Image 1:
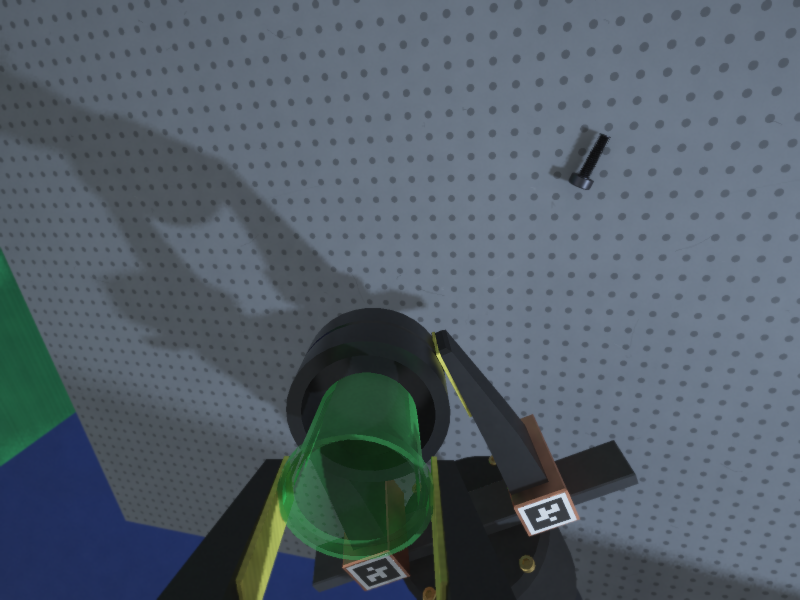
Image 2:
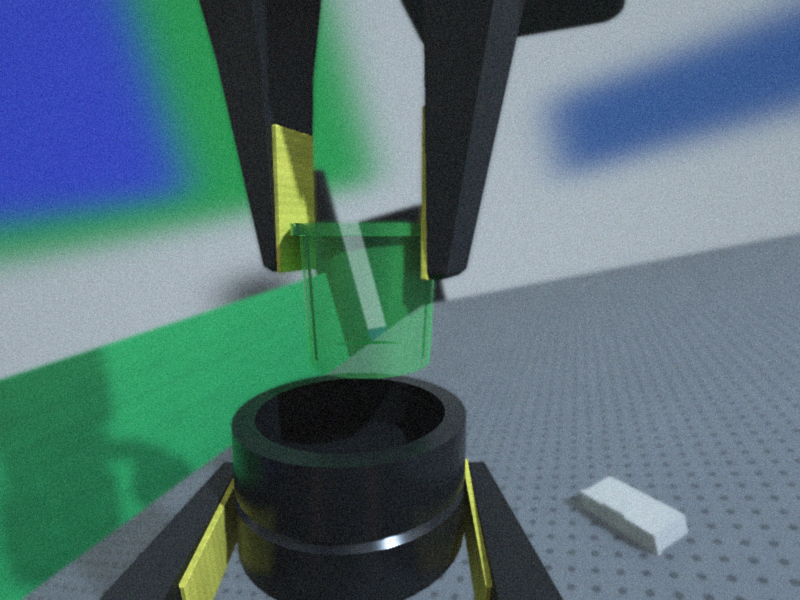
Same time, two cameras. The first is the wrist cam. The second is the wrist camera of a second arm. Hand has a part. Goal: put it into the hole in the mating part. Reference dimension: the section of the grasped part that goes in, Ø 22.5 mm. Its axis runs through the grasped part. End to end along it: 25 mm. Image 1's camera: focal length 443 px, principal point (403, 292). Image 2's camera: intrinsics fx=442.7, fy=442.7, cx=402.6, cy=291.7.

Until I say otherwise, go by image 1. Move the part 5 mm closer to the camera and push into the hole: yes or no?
No. That move goes the wrong way. Move the part 5 mm farther from the camera. Then push it straight in.
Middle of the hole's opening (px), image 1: (368, 415)
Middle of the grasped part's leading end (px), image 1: (368, 415)
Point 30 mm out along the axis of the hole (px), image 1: (354, 510)
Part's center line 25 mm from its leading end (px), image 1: (355, 499)
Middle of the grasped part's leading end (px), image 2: (370, 359)
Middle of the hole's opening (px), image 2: (352, 408)
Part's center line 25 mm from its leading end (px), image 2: (368, 226)
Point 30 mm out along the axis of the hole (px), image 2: (349, 242)
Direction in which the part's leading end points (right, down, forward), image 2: [0.00, 0.99, 0.14]
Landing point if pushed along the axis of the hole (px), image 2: (370, 398)
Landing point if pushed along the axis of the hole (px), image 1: (370, 397)
